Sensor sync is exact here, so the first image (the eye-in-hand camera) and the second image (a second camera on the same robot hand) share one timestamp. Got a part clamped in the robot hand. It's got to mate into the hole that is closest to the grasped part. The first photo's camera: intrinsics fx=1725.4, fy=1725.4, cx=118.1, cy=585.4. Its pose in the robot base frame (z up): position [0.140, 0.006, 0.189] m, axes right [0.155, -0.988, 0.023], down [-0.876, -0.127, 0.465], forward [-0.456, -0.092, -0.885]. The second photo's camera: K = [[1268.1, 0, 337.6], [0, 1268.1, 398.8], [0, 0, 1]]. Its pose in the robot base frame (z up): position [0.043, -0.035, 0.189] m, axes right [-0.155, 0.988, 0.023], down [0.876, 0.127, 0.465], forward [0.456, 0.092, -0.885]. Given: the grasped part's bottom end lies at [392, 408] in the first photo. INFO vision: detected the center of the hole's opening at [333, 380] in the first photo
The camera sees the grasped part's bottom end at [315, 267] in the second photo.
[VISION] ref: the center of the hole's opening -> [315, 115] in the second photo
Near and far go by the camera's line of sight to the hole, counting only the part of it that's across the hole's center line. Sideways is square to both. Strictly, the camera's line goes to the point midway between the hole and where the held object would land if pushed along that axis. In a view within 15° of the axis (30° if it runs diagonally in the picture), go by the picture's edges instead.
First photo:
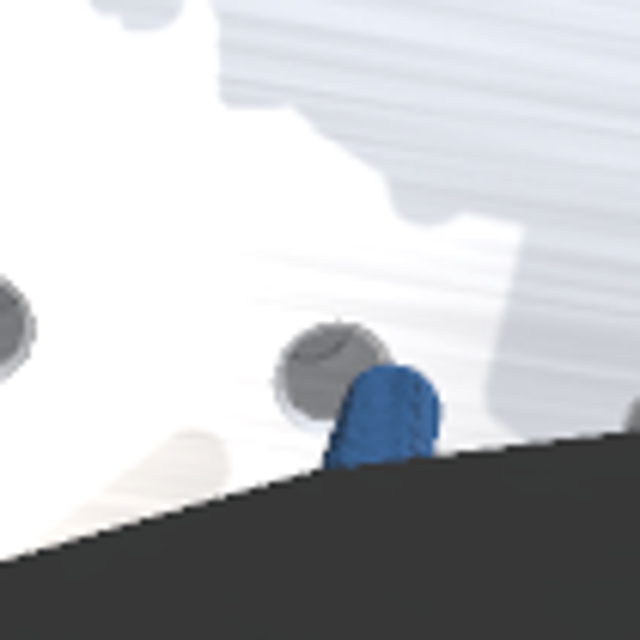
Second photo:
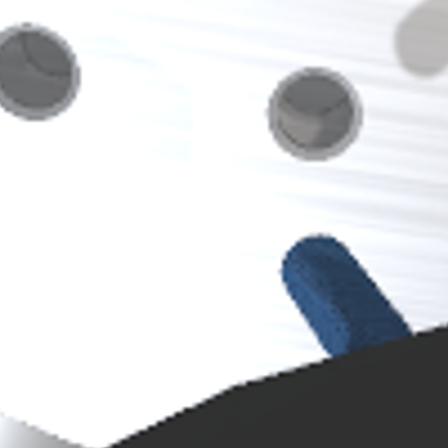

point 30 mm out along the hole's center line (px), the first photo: [383, 513]
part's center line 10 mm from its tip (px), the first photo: [379, 457]
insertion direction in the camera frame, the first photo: [-0.02, -0.46, 0.89]
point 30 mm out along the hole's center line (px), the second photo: [317, 192]
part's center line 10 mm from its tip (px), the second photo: [341, 303]
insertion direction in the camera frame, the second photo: [-0.02, -0.46, 0.89]
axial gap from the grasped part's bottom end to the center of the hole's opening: 28.9 mm
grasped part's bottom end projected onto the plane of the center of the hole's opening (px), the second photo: [313, 182]
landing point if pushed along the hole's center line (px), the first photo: [341, 293]
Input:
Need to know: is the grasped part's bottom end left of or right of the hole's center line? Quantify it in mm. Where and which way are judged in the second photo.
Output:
0.4 mm left
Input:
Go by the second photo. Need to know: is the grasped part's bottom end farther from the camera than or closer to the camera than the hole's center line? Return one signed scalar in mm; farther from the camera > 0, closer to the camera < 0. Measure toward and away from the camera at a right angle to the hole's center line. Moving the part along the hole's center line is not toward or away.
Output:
+8.6
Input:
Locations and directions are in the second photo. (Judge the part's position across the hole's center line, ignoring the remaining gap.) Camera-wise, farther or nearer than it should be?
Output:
Farther
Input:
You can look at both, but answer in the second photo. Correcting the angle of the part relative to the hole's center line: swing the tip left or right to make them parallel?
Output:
right
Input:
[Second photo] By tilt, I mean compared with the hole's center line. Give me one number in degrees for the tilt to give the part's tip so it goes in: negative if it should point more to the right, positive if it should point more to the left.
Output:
-15°
